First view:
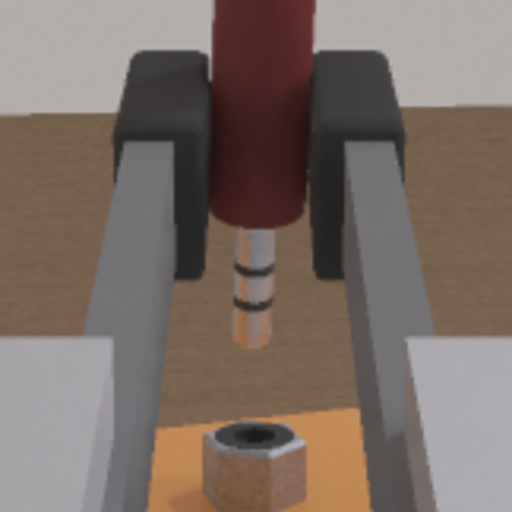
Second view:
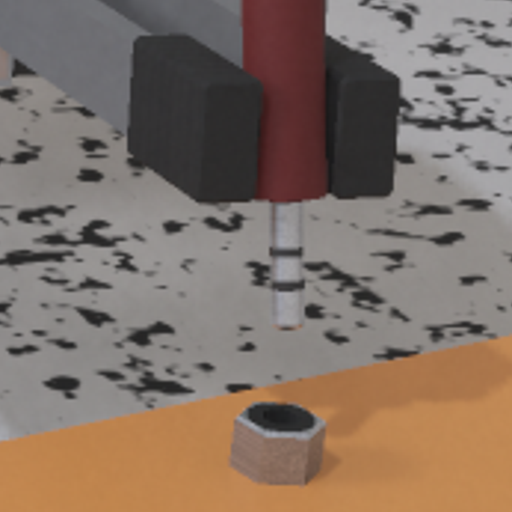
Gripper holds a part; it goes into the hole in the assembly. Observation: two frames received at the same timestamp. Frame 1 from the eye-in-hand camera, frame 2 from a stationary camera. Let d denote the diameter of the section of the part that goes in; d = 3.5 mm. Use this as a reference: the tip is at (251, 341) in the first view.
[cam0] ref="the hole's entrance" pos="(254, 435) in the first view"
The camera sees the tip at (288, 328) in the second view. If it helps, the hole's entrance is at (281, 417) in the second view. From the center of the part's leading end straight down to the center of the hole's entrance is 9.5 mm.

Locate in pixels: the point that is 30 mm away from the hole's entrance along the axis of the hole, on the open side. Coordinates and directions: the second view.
(313, 152)
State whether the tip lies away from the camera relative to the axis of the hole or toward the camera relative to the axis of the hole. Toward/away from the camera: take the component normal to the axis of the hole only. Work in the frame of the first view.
Toward
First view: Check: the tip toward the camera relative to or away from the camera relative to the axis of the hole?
Toward
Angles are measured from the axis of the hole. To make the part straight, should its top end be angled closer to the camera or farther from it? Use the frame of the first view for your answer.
It should be angled farther from the camera.
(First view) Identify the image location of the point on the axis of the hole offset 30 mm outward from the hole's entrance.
(254, 117)
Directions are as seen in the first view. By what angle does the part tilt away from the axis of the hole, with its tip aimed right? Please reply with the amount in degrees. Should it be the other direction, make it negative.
-2
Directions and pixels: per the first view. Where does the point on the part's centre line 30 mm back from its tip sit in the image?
(262, 39)
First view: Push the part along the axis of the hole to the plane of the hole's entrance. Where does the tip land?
(251, 442)
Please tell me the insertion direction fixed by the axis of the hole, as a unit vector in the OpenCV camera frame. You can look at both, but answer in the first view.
[0.00, 0.99, 0.15]
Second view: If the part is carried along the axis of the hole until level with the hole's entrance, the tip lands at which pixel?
(277, 411)
